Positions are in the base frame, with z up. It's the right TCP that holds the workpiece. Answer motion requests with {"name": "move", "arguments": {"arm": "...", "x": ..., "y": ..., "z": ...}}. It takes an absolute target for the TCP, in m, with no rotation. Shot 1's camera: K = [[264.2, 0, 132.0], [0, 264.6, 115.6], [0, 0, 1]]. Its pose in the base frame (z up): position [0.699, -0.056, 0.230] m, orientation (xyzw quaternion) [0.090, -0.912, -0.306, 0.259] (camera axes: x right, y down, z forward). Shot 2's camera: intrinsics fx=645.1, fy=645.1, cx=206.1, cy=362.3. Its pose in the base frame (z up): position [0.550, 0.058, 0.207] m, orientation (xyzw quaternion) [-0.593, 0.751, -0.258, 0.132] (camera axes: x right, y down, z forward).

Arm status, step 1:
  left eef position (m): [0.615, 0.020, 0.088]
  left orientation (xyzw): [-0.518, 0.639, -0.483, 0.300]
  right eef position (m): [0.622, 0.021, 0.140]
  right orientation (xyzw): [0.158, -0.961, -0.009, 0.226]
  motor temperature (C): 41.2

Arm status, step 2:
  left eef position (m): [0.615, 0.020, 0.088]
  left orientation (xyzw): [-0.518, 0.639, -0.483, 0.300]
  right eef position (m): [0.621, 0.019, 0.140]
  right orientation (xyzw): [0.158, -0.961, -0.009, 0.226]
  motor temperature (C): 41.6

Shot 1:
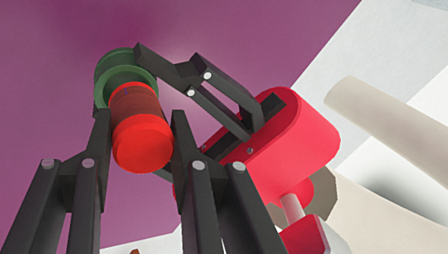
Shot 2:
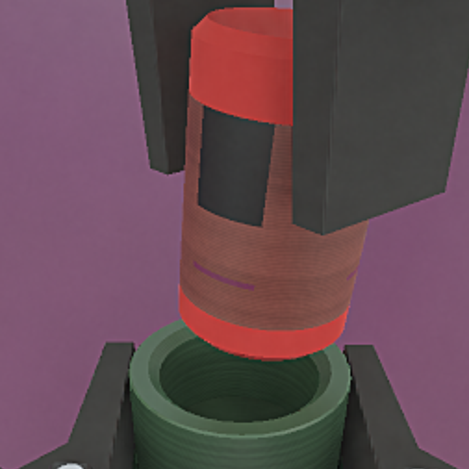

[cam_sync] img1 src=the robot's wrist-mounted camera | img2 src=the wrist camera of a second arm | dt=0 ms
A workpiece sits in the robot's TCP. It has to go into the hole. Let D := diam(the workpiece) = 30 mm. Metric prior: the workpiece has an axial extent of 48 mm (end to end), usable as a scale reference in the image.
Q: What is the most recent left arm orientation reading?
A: [-0.518, 0.639, -0.483, 0.300]
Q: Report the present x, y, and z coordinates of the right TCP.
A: [0.621, 0.019, 0.140]
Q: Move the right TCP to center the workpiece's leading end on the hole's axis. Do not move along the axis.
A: {"name": "move", "arguments": {"arm": "right", "x": 0.624, "y": 0.022, "z": 0.139}}
